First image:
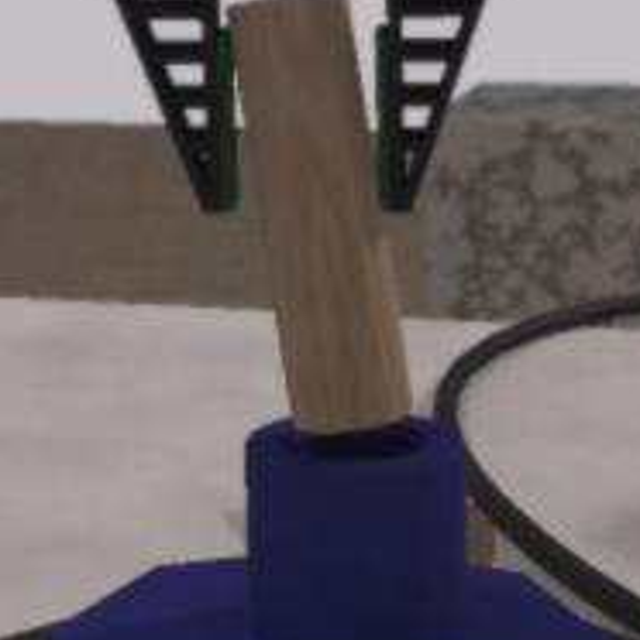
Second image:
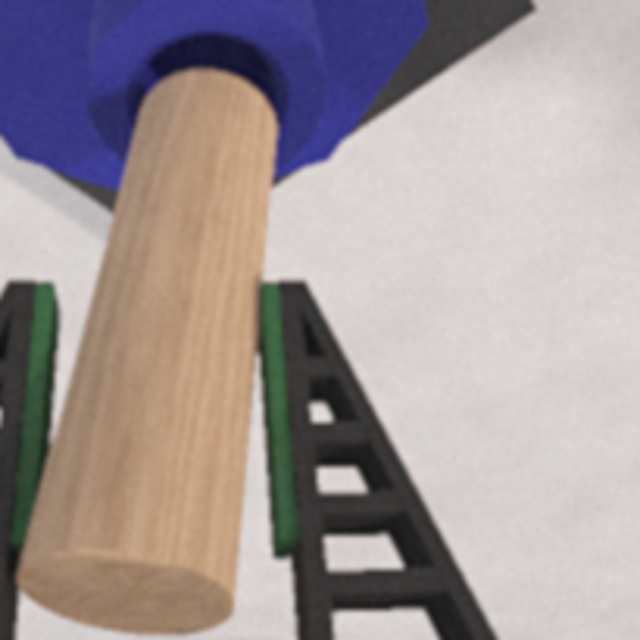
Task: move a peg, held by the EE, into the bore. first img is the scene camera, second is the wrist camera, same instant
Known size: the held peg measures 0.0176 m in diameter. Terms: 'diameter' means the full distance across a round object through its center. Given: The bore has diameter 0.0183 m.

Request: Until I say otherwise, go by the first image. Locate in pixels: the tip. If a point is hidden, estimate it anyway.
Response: (353,414)
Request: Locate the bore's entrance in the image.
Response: (354,439)
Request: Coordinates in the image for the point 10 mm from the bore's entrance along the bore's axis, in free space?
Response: (353,370)
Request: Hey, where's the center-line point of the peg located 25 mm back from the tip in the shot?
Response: (325,243)
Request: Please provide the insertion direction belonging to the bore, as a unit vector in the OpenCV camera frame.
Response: [0.02, 1.00, 0.06]
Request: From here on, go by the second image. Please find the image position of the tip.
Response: (207,129)
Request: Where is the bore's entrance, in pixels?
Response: (207,102)
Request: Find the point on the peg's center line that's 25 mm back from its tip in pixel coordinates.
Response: (182,271)
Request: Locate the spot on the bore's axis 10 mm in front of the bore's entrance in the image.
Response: (210,152)
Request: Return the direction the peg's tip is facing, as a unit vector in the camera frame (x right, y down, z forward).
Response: [0.09, -0.75, 0.65]
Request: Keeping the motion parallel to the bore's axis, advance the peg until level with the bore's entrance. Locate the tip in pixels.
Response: (206,109)
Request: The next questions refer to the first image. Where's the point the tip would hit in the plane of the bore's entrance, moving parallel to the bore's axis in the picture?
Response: (353,441)
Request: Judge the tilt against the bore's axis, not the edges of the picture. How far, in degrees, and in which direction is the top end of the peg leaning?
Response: 8° to the left
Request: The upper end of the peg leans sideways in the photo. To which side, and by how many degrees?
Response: Left, 8°
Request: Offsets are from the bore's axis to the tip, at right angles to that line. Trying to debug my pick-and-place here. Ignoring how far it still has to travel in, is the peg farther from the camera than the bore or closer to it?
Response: Closer
